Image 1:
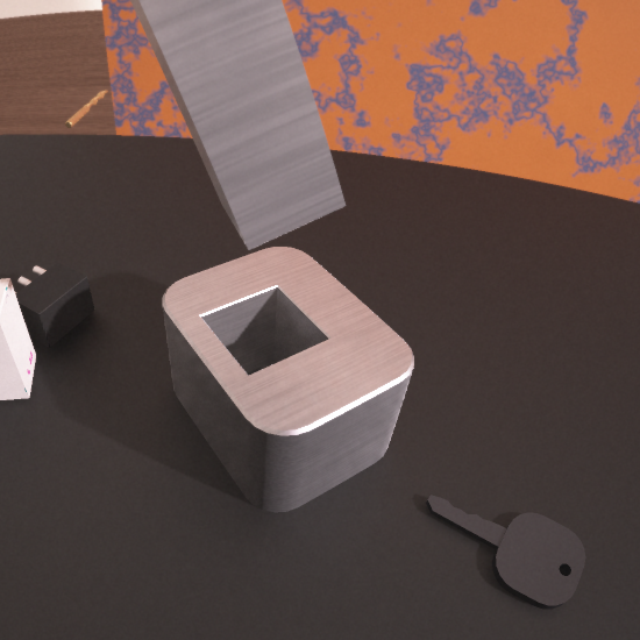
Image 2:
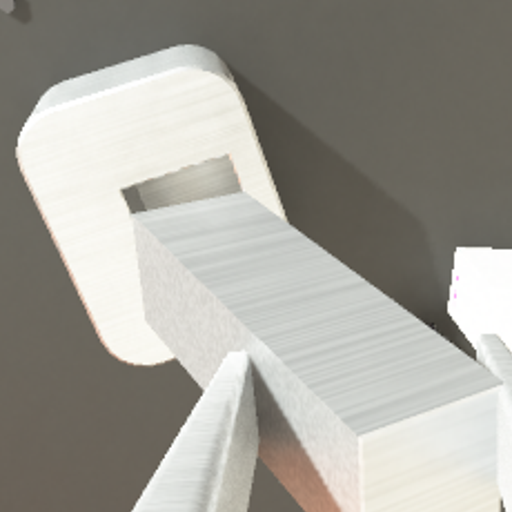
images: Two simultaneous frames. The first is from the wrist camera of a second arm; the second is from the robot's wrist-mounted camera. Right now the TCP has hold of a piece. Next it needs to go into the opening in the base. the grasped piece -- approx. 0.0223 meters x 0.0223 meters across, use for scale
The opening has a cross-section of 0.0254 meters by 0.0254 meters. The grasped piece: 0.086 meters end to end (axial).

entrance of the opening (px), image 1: (264, 326)
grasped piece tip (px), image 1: (280, 206)
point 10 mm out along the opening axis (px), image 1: (265, 298)
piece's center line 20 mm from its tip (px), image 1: (251, 127)
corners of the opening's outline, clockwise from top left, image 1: (201, 315), (277, 285), (329, 337), (248, 374)
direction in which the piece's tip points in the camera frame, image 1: [0.34, 0.68, 0.66]
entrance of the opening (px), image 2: (195, 222)
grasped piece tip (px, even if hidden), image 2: (194, 255)
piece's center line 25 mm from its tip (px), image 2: (247, 304)
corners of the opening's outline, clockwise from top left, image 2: (120, 190), (228, 154), (265, 251), (162, 288)
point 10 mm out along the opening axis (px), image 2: (197, 234)
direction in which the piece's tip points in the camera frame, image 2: [-0.57, -0.36, 0.74]
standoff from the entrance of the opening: 41.1 mm
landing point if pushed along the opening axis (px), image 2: (187, 199)
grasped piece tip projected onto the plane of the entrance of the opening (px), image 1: (274, 339)

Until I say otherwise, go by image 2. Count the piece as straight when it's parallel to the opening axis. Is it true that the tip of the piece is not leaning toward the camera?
No

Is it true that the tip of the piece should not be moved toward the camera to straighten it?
Yes

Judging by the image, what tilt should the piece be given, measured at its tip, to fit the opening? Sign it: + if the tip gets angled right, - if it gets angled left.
18°

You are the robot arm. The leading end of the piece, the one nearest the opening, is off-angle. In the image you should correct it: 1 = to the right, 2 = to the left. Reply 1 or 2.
1

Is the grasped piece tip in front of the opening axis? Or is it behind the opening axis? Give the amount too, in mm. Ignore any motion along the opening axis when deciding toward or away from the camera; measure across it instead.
in front, 5.6 mm

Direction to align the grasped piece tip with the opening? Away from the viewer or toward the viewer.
away

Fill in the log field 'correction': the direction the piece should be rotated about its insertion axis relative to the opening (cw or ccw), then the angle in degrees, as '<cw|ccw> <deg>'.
ccw 14

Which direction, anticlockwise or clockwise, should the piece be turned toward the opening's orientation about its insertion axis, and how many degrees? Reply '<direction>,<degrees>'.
anticlockwise,14

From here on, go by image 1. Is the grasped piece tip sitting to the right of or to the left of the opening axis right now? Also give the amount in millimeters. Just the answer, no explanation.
right, 2.9 mm

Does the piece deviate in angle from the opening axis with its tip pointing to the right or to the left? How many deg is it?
right, 19 deg
